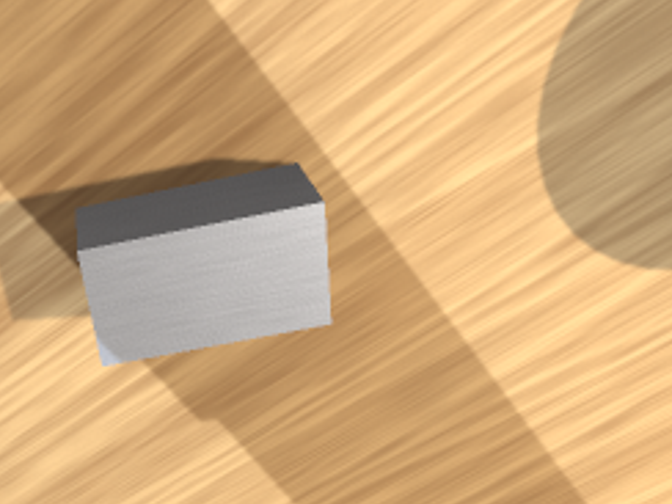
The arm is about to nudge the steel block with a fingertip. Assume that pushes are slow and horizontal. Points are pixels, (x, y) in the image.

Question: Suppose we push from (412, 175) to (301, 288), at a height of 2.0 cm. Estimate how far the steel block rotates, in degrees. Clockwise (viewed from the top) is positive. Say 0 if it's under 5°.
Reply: 18
